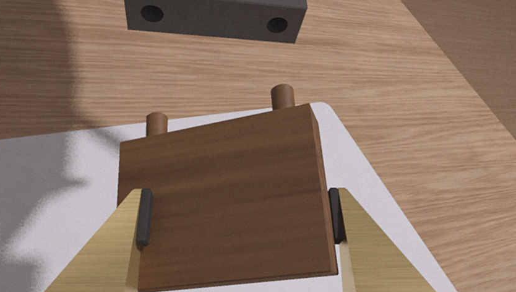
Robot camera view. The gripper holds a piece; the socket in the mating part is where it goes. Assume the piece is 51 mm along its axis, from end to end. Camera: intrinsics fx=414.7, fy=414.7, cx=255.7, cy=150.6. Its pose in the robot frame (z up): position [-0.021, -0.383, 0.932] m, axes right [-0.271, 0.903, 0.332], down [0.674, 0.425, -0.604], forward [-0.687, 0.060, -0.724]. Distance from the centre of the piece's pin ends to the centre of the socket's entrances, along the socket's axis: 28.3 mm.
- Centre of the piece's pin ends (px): [216, 102]
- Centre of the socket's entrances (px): [216, 19]
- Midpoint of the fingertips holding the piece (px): [240, 190]
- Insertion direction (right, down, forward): [-0.05, -0.88, 0.48]
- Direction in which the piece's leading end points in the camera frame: [-0.07, -0.93, 0.36]
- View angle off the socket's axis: 44 degrees
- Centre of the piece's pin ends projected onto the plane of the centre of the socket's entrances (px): [216, 31]
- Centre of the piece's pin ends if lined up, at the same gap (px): [217, 92]
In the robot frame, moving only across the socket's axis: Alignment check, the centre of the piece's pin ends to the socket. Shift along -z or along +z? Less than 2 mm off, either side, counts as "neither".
+z
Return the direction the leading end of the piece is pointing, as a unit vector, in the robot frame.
[-0.86, -0.44, 0.28]
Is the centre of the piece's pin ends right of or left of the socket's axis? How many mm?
Left, 0.1 mm
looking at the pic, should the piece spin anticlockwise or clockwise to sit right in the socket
clockwise
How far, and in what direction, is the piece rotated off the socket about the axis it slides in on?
28 degrees counterclockwise
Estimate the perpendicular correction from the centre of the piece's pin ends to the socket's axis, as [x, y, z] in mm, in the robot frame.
[1.2, -0.8, 4.8]
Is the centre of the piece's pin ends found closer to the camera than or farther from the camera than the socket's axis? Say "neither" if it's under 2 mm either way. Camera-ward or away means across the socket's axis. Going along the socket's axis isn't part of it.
Farther
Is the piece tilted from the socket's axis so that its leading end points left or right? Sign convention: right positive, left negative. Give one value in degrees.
-1
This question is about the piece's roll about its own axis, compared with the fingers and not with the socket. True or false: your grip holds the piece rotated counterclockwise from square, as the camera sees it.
True
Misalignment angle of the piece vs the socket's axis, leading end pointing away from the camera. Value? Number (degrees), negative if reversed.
-8
